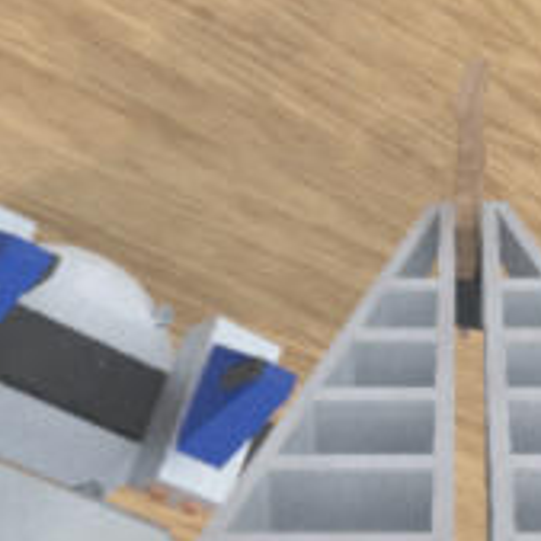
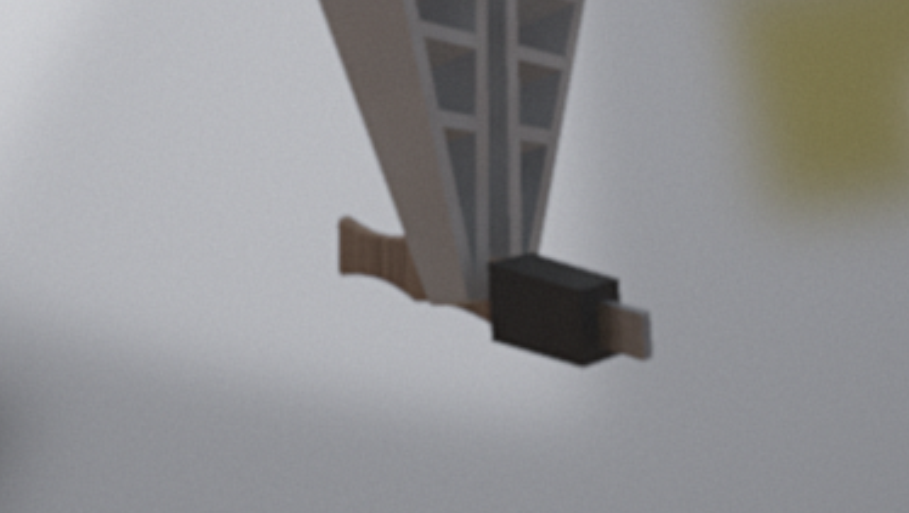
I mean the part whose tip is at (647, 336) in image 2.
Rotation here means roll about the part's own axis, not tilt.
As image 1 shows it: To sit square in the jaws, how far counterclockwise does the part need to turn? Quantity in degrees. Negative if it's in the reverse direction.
12
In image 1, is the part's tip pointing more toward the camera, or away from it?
Away
